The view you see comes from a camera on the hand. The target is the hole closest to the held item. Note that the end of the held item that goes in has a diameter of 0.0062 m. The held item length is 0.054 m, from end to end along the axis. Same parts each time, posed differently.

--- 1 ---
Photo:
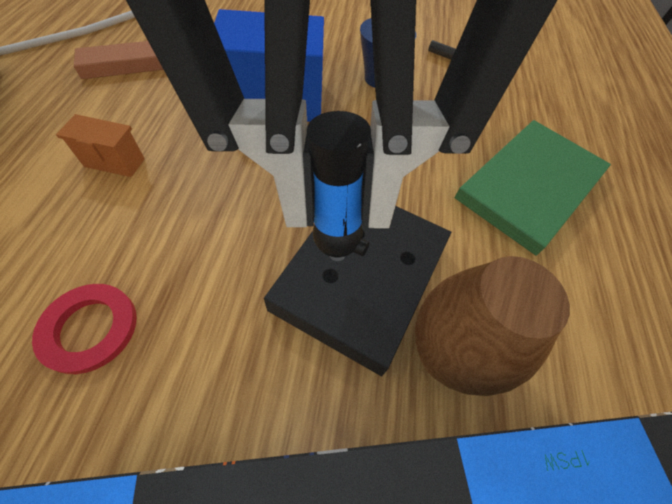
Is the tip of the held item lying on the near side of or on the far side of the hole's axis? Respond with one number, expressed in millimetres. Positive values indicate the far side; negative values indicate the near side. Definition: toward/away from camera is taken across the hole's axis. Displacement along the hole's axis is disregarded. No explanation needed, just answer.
2.2

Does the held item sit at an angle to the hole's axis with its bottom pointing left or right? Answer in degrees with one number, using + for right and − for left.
4
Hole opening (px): (330, 275)
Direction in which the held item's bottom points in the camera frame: [0.00, 0.58, 0.82]
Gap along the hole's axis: 13.7 mm

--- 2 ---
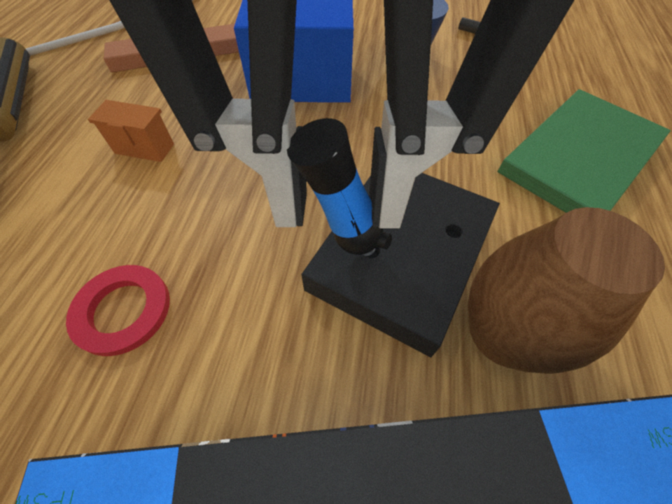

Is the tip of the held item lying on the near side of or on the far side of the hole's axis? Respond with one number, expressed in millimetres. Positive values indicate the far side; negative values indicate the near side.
-0.3

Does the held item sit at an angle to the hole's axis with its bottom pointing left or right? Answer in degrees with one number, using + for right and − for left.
17
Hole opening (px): (371, 250)
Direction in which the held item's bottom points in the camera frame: [0.30, 0.48, 0.82]
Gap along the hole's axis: 1.1 mm

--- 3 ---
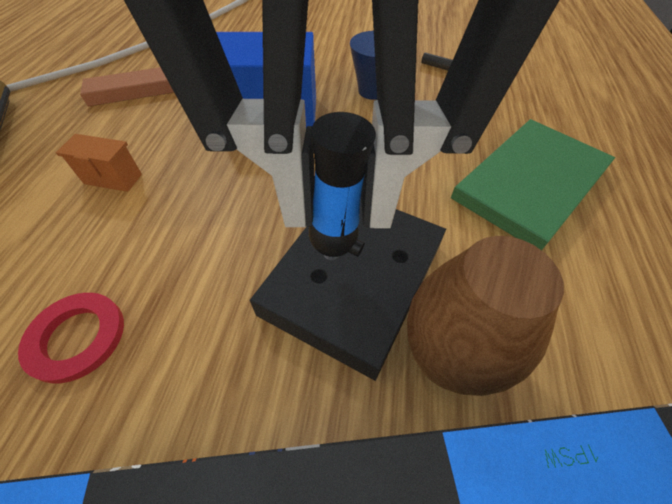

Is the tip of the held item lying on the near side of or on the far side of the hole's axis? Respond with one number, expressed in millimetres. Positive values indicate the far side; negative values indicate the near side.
3.7

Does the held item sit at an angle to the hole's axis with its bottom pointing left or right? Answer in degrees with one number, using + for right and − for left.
-4
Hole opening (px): (319, 276)
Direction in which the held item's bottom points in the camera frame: [-0.07, 0.56, 0.83]
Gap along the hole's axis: 9.6 mm

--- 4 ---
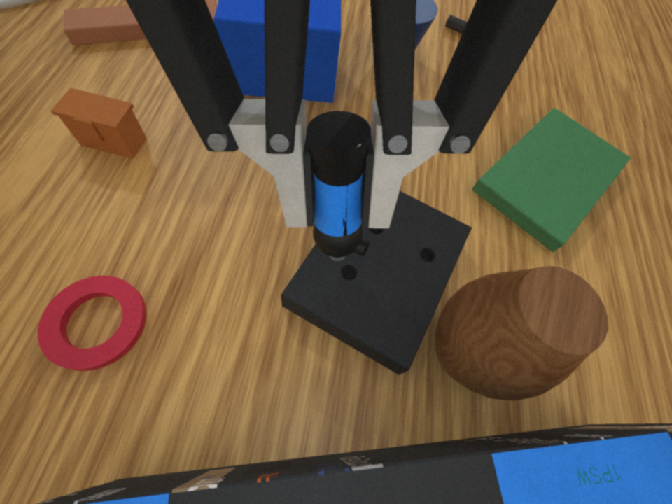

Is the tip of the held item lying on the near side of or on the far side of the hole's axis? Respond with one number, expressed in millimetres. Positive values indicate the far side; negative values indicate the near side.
2.0

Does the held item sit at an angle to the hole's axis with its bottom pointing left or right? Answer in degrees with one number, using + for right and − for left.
8
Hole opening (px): (349, 272)
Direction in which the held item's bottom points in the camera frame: [0.00, 0.58, 0.82]
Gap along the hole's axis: 8.0 mm

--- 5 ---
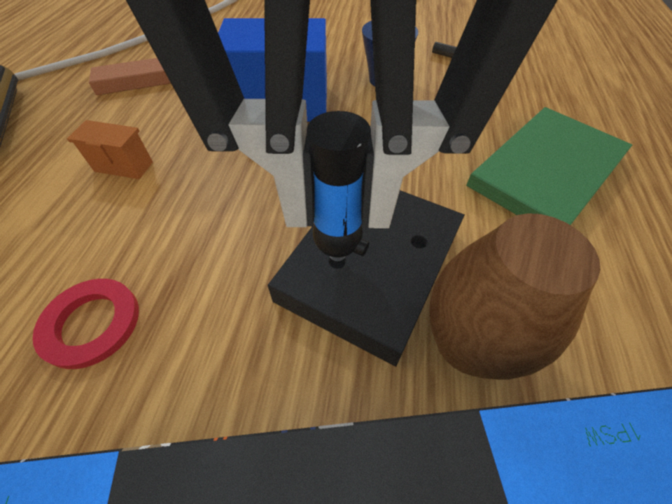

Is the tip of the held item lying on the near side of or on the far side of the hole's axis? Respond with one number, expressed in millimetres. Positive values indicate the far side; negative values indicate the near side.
0.0

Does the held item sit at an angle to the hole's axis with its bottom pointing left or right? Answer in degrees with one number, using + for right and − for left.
0
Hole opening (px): (337, 261)
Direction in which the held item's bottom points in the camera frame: [0.00, 0.58, 0.82]
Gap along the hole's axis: 4.4 mm

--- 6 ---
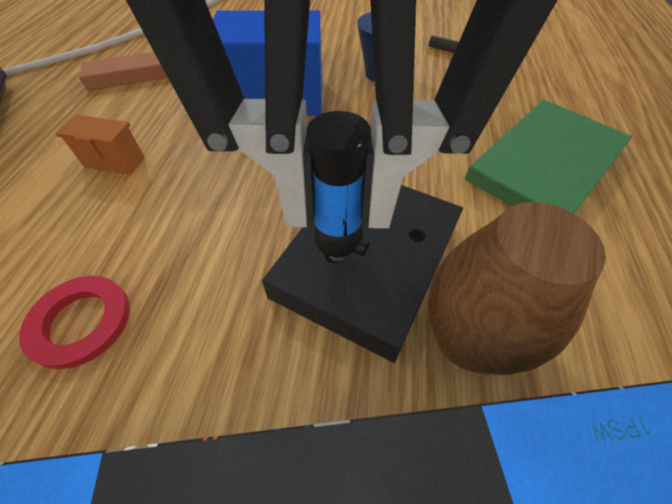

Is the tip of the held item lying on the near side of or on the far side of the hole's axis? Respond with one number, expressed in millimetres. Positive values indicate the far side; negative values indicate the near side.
0.2

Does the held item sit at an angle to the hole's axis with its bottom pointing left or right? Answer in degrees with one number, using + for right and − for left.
0
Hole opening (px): (333, 255)
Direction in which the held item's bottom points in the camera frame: [0.00, 0.58, 0.82]
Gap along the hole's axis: 0.3 mm
